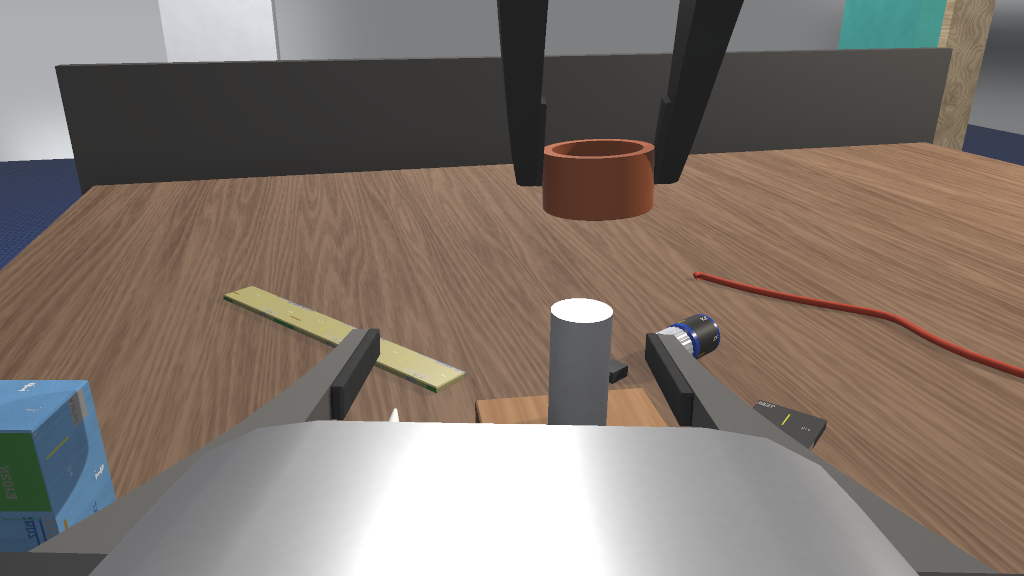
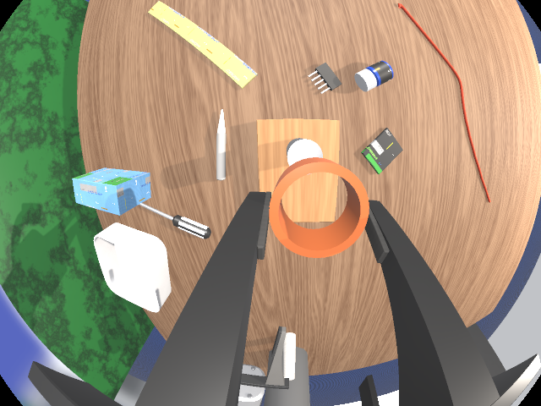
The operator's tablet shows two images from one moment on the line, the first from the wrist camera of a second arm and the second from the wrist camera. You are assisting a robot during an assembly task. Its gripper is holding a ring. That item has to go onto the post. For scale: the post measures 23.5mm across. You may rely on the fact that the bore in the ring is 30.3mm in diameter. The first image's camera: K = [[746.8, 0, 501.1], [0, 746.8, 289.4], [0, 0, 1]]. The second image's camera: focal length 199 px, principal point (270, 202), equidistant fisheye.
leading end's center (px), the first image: (597, 206)
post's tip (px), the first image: (581, 310)
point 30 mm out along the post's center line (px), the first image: (585, 234)
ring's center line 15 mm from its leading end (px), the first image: (597, 162)
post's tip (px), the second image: (305, 157)
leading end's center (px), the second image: (315, 198)
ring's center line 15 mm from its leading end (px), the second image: (318, 209)
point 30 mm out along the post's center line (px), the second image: (311, 163)
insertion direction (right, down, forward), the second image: [0.07, -0.33, 0.94]
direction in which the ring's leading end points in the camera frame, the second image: [0.11, -0.30, 0.95]
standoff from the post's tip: 44.1 mm
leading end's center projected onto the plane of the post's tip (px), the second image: (305, 177)
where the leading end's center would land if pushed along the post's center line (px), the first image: (591, 324)
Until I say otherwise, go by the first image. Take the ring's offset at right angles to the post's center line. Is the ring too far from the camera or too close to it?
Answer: Too close to the camera, by 13.2 mm.
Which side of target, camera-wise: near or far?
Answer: Near.
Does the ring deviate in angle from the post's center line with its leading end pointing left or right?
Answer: right
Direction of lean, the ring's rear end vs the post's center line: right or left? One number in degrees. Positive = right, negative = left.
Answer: -2.9
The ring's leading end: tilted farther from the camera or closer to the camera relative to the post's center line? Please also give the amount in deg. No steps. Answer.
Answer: closer, 1.2°
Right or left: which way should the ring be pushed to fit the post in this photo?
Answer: It should be pushed to the left.
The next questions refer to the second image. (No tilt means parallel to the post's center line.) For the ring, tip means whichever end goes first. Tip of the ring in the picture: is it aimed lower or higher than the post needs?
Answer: lower
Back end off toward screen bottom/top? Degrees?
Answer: Toward screen top, 1.8°
